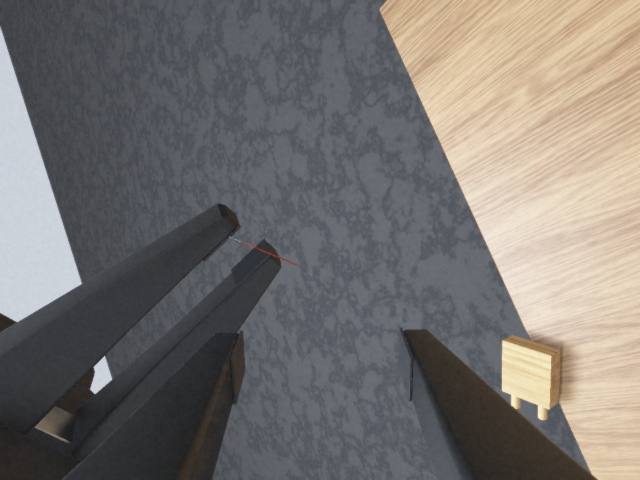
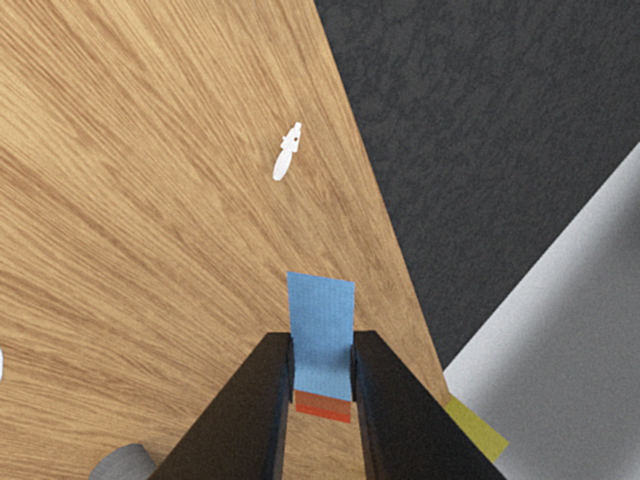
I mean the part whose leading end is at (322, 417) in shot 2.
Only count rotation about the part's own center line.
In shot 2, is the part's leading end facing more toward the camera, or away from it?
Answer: away
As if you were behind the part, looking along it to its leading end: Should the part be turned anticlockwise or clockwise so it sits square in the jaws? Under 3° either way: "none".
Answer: anticlockwise
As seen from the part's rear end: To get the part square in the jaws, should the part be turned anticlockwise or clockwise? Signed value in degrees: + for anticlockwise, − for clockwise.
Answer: 16
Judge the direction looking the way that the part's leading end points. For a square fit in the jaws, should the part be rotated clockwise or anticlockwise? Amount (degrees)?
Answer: 16° anticlockwise
